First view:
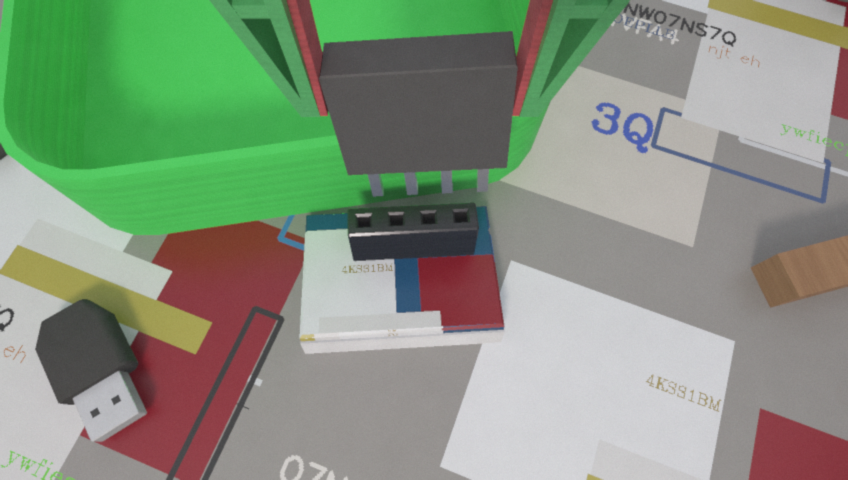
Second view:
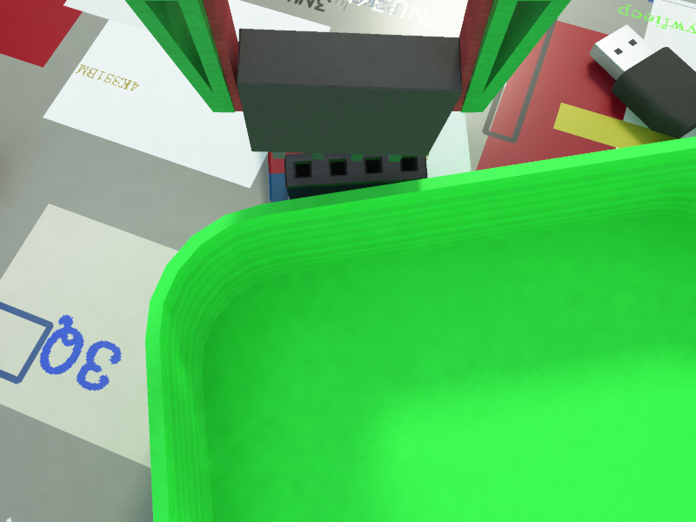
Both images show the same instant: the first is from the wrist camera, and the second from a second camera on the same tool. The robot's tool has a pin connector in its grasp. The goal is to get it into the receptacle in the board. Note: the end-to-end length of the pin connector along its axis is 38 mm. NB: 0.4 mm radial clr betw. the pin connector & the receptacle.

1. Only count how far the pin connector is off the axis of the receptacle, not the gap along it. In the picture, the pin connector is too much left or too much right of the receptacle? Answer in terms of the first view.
Too much right
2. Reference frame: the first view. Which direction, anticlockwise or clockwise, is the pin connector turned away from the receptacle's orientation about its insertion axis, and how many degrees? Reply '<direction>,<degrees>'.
clockwise,3
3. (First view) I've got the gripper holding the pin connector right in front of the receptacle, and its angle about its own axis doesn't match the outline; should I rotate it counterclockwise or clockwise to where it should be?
Rotate it 3° counterclockwise.
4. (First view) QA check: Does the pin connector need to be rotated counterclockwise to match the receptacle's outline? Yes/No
Yes
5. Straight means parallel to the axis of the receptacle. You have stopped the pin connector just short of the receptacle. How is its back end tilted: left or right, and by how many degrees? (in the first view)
Left, 4°
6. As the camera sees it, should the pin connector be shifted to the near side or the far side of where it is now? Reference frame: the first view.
the near side
